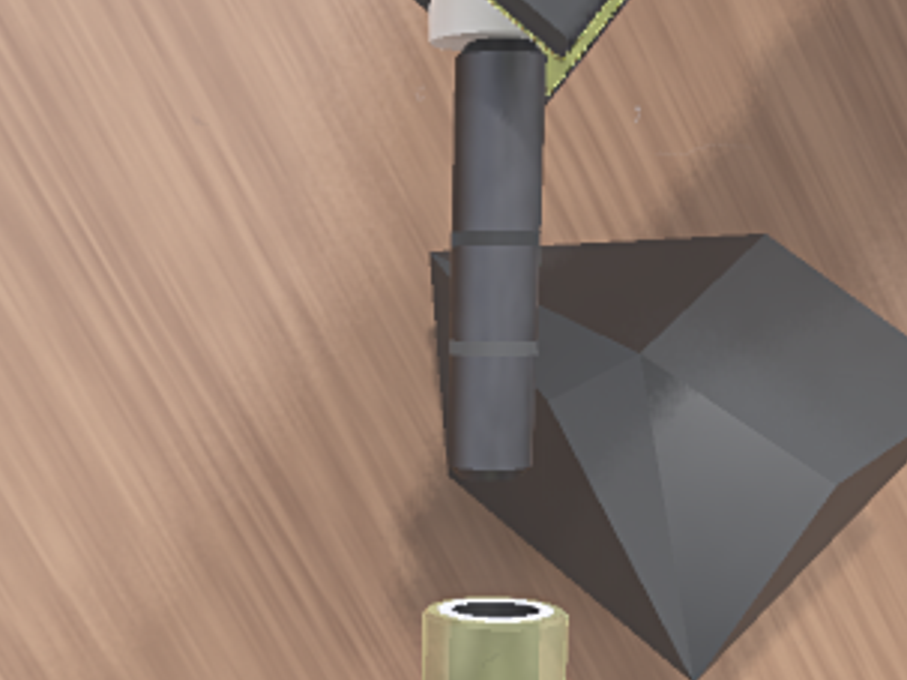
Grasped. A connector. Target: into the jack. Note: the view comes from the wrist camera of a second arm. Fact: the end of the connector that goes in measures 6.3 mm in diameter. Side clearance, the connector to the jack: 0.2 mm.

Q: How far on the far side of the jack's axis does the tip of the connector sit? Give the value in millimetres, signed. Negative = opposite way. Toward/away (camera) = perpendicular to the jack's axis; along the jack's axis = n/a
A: 1.5

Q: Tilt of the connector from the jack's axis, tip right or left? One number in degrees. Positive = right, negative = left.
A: 0

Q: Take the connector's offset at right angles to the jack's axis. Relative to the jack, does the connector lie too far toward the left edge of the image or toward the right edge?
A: It lies too far toward the left edge.

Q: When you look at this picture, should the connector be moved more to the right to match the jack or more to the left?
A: right
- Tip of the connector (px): (488, 477)
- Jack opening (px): (495, 609)
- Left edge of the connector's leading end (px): (459, 476)
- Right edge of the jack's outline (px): (540, 610)
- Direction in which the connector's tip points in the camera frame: [0.00, 0.96, 0.27]
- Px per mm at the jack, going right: 13.4
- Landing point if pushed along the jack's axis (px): (485, 605)
